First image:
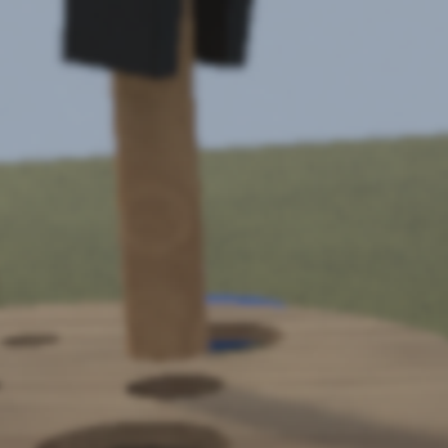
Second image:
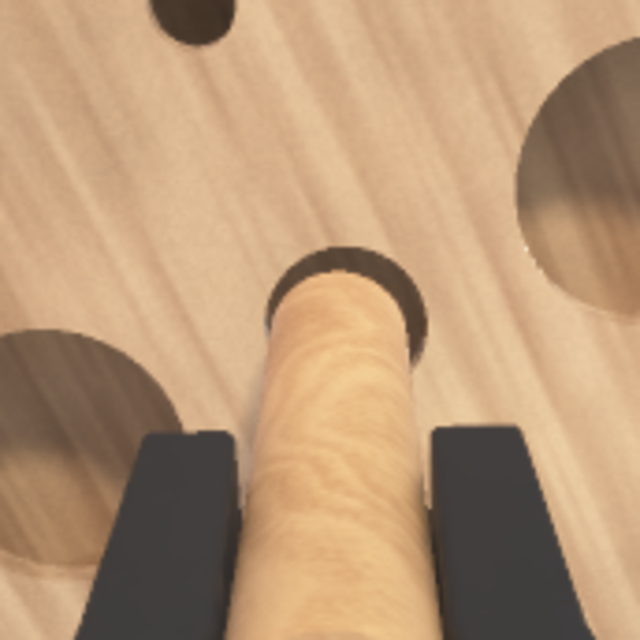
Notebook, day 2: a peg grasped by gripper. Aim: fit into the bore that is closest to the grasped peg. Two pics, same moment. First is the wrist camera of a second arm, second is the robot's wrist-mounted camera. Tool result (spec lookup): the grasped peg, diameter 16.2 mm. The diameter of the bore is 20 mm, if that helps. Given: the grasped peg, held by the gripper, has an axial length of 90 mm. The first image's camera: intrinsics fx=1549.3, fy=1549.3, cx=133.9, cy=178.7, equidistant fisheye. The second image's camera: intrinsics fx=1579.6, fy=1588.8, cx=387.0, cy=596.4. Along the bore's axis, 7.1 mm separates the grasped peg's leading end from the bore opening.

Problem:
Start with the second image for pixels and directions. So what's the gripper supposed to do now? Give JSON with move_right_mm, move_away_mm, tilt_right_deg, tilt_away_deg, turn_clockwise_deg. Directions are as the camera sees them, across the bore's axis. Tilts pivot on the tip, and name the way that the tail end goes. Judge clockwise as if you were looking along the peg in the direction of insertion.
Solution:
{"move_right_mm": 0.9, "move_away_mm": 0.6, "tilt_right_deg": 0, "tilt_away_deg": 0, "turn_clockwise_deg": 0}
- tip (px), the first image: [167, 351]
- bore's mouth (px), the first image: [175, 386]
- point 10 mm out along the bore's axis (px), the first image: [172, 336]
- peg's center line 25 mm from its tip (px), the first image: [160, 225]
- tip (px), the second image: [338, 339]
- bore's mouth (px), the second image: [346, 327]
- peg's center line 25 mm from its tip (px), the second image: [337, 410]
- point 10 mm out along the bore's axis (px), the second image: [345, 352]
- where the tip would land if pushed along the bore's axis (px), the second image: [338, 322]
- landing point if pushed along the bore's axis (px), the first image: [169, 387]
